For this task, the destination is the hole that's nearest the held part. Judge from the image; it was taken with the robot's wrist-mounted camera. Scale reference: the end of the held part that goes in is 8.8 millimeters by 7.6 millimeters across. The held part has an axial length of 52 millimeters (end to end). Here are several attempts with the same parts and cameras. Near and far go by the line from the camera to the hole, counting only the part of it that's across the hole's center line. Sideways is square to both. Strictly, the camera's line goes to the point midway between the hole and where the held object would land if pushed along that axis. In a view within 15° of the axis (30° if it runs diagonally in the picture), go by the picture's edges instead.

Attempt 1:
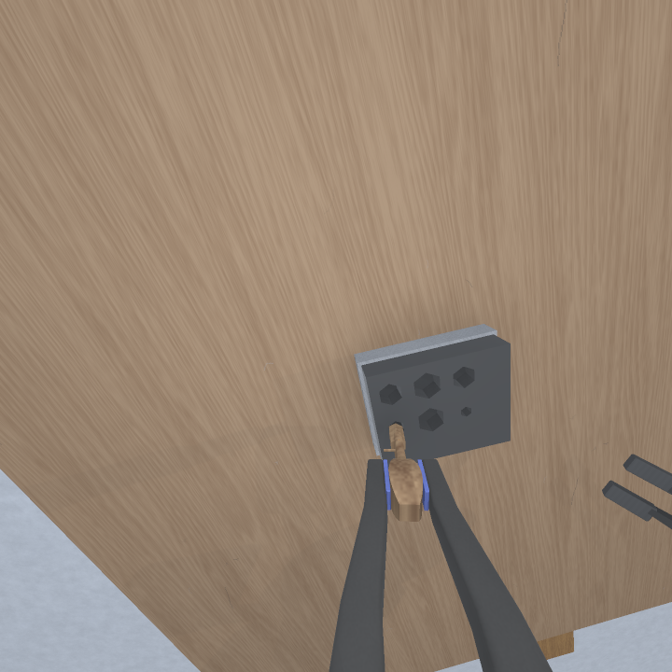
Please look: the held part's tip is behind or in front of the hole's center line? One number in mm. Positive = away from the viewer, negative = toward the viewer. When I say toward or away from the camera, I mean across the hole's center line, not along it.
-3.3

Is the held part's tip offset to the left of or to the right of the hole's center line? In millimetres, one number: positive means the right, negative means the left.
-0.7

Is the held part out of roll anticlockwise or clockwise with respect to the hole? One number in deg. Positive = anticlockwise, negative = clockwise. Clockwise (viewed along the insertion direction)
-7

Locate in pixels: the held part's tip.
[395, 429]

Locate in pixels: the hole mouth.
[396, 428]

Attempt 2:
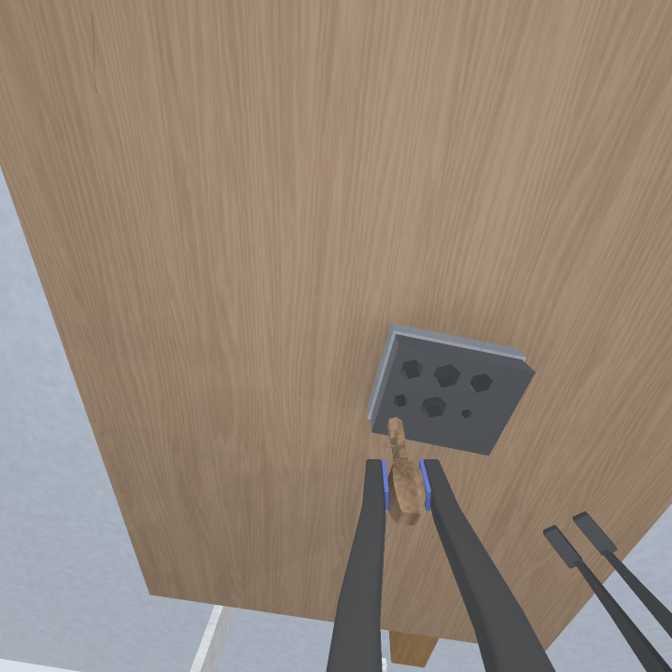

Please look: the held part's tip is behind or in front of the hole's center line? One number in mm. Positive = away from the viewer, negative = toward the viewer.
-2.5

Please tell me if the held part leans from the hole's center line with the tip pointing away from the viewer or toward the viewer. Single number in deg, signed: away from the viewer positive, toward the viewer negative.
-8

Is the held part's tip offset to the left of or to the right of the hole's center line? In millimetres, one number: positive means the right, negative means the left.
-5.9

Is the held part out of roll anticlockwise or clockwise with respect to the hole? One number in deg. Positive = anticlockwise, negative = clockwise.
4

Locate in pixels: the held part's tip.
[394, 422]

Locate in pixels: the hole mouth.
[400, 400]

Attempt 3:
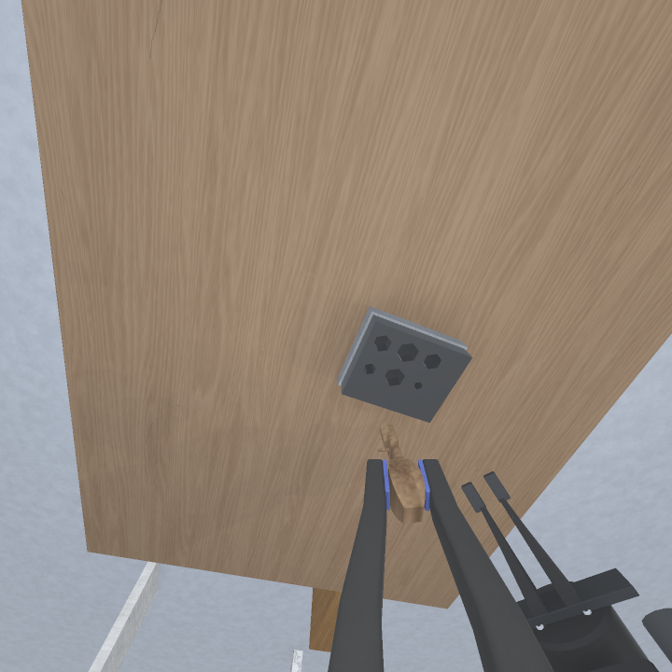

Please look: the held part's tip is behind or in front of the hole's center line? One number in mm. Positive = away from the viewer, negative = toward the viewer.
1.3

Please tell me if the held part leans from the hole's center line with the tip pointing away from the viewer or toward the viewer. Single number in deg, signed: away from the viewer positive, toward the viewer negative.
-2

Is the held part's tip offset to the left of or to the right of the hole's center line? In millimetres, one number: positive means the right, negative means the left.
2.5

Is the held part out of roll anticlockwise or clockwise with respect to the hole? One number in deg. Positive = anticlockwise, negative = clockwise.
24

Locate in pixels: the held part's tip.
[386, 426]

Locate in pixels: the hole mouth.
[369, 369]

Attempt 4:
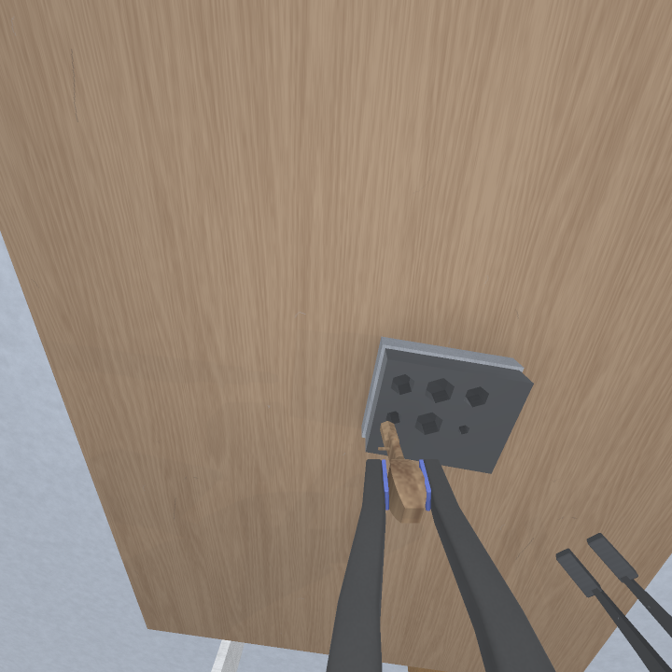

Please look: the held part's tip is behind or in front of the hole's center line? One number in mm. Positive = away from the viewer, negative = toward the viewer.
-2.7

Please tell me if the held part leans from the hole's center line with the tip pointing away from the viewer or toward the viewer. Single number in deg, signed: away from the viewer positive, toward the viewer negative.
-6

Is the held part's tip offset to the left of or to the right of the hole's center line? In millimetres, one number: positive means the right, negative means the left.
-4.8

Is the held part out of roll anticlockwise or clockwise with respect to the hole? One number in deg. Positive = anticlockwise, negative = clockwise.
4

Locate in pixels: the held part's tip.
[386, 426]

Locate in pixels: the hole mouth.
[393, 417]

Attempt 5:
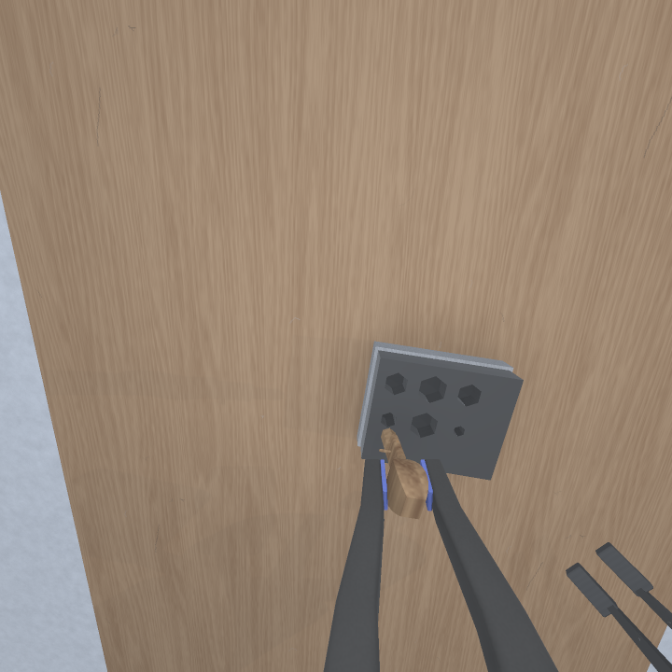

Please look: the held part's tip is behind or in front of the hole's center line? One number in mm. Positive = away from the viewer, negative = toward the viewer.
4.0

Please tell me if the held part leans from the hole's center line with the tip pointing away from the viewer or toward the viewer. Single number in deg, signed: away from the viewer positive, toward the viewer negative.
-2

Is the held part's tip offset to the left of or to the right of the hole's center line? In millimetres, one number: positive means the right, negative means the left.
-2.2

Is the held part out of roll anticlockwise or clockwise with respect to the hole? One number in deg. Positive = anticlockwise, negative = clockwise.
-4

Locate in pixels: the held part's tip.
[387, 434]

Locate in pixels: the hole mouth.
[388, 419]
